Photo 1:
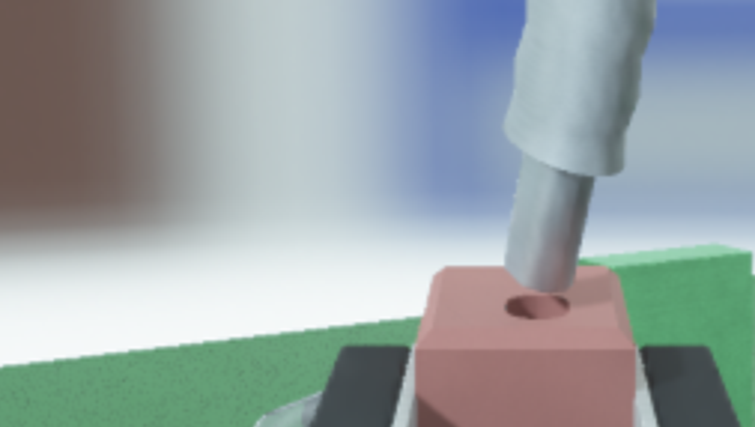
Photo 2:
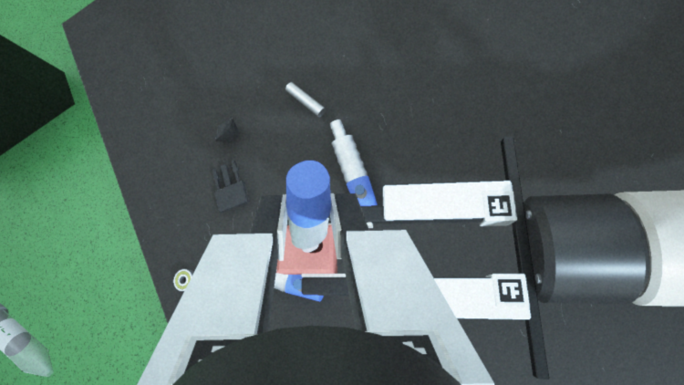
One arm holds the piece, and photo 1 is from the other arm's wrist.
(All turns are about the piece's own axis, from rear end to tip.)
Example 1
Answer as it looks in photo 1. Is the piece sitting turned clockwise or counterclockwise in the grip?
Counterclockwise

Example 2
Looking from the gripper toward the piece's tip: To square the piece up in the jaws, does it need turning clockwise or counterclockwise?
Clockwise
